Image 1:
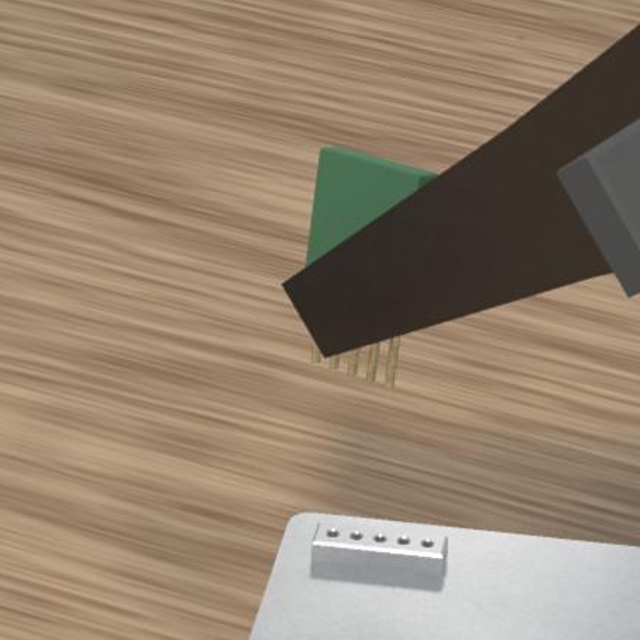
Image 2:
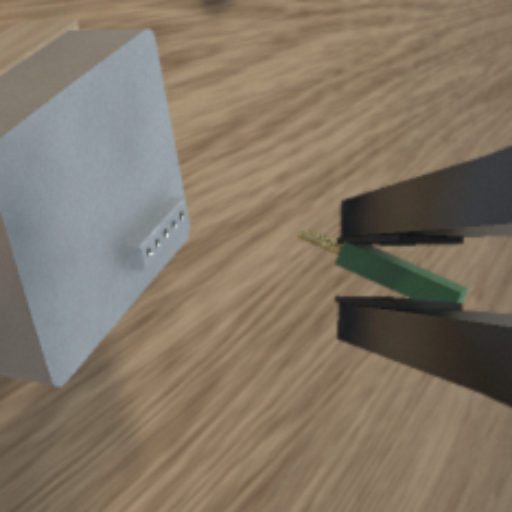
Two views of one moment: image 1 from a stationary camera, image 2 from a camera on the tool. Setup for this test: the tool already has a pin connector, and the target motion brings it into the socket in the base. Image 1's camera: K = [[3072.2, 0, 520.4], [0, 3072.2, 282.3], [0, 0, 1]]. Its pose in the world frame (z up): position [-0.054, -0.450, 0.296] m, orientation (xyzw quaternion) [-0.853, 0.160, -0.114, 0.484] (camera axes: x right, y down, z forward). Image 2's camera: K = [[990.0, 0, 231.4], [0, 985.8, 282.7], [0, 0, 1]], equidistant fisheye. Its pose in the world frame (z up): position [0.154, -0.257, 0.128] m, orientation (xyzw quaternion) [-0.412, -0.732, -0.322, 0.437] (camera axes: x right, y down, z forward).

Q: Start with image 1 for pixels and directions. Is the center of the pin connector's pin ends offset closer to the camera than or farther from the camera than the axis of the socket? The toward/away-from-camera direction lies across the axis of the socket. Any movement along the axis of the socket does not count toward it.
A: Farther

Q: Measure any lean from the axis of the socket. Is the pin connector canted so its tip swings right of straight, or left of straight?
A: Left

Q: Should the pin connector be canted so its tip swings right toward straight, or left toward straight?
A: Right

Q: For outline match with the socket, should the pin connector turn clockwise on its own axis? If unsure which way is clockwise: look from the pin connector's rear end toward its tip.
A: No

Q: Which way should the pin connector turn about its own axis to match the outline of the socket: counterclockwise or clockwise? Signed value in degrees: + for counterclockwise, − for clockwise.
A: 33

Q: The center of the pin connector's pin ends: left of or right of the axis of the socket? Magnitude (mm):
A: 4 mm left

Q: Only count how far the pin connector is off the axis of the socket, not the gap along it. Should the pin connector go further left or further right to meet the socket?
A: right

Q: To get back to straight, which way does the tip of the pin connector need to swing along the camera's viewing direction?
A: Away from the camera

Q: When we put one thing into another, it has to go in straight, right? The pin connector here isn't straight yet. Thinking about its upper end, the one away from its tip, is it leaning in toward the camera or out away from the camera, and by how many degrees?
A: Out away from the camera, 18 degrees.
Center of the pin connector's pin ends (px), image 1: (351, 374)
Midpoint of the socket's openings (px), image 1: (380, 538)
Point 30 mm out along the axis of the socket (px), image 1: (383, 364)
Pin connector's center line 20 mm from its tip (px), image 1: (369, 237)
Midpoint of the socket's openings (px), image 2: (165, 233)
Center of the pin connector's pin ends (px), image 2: (307, 234)
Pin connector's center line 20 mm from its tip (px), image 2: (405, 277)
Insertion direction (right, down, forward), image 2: [-0.91, -0.11, 0.41]
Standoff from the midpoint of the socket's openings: 28 mm
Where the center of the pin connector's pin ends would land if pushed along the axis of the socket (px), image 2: (176, 221)
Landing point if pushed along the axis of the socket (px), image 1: (349, 535)
